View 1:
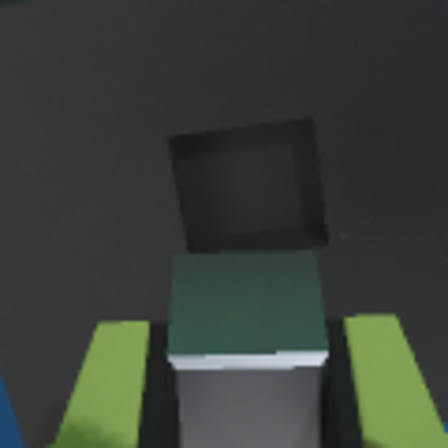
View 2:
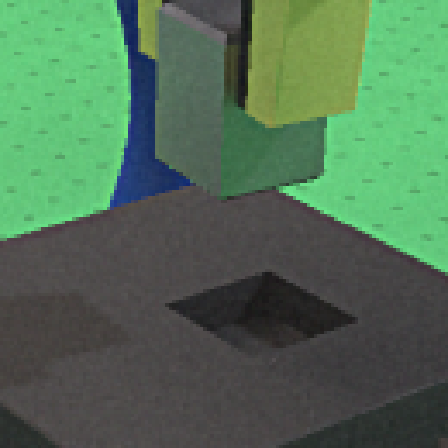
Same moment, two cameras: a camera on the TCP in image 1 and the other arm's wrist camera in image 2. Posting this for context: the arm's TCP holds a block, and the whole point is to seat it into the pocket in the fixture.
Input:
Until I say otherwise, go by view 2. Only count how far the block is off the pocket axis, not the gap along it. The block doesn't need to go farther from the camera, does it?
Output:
Yes, it does.
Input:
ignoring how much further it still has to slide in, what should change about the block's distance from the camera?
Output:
make it farther
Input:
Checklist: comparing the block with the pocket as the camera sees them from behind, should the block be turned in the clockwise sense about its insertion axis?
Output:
No
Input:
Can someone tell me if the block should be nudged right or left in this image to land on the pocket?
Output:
It should be nudged right.
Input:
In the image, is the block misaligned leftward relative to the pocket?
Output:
Yes
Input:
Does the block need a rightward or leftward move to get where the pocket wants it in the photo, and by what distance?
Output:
Rightward, 4.2 mm
